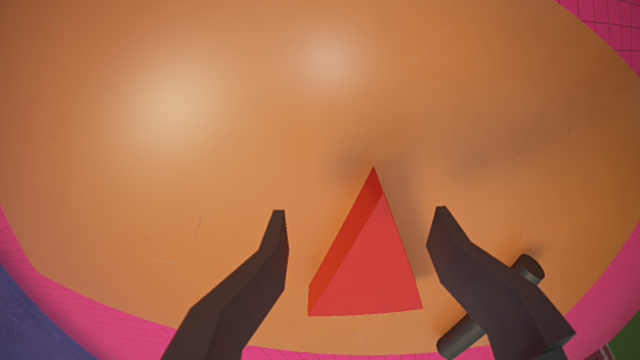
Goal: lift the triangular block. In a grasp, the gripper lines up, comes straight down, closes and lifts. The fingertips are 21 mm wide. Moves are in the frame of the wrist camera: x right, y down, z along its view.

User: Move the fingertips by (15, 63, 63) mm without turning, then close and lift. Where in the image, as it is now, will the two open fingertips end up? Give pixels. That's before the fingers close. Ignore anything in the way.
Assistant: (323, 307) and (408, 303)

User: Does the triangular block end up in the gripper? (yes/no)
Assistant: no

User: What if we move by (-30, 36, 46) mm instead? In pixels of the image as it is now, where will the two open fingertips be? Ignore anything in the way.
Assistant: (246, 276) and (345, 277)

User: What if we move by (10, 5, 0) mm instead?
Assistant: (312, 244) and (451, 238)

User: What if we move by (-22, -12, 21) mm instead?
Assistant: (245, 196) and (368, 195)
